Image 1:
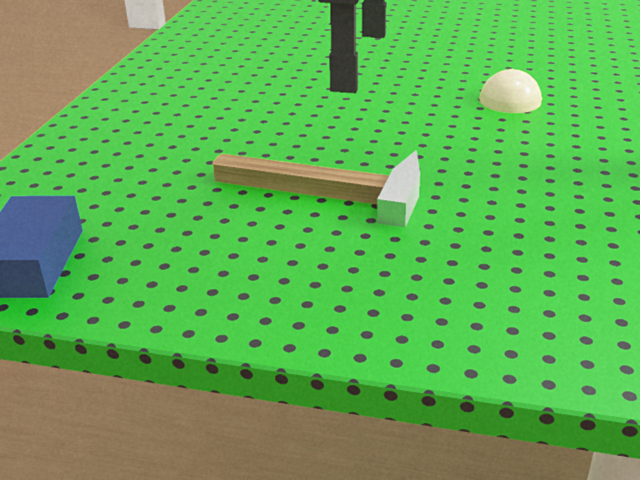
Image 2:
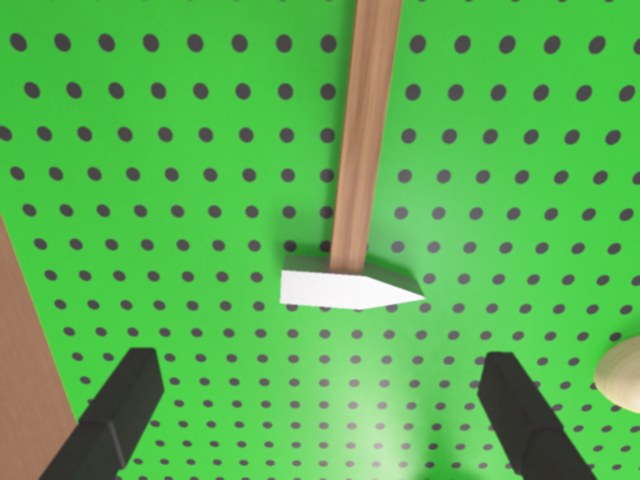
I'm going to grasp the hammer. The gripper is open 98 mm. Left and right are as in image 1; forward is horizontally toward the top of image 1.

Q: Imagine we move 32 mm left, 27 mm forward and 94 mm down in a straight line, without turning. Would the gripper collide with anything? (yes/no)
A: no
